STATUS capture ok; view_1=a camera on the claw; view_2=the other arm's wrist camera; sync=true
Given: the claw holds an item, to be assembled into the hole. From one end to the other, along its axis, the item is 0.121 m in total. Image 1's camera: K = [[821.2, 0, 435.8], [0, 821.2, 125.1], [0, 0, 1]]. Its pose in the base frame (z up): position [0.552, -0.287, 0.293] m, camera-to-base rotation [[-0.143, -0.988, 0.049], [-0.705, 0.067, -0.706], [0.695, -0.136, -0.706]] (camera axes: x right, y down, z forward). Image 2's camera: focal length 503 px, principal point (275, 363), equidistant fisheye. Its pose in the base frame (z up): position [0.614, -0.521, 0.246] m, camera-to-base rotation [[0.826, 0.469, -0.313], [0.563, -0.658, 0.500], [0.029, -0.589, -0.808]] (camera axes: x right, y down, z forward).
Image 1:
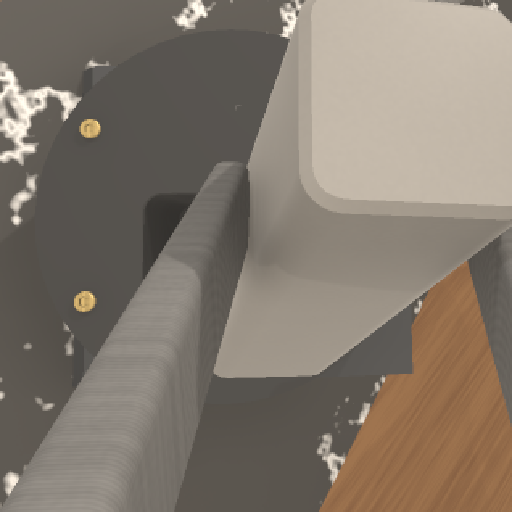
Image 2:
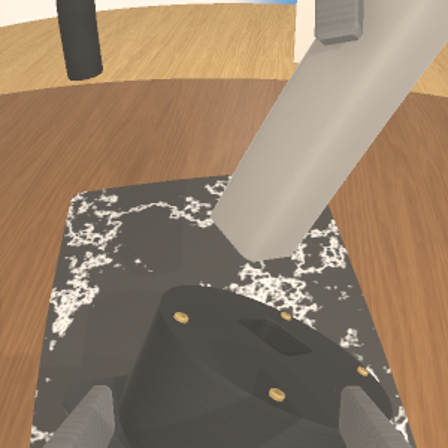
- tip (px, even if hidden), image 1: (269, 316)
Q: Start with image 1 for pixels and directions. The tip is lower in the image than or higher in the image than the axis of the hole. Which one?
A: lower
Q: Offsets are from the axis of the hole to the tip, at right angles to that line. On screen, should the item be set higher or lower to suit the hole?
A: higher
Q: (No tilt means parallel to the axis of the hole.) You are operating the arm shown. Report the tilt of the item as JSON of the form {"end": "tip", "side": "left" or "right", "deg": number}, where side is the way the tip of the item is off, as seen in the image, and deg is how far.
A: {"end": "tip", "side": "left", "deg": 13}
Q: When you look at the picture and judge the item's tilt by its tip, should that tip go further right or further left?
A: The tip should go further right.
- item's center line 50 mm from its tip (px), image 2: (317, 133)
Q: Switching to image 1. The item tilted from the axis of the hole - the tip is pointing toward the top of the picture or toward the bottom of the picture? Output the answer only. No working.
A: down
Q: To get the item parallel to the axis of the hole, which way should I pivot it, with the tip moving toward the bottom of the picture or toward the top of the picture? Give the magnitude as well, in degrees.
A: up, 16°
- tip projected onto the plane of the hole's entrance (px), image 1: (282, 307)
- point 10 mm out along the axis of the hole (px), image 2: (286, 315)
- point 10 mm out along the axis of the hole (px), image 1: (188, 244)
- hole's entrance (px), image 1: (195, 244)
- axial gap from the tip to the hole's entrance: 35.8 mm
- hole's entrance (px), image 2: (276, 335)
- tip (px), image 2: (250, 236)
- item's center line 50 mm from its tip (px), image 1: (308, 260)
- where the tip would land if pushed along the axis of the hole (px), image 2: (213, 313)
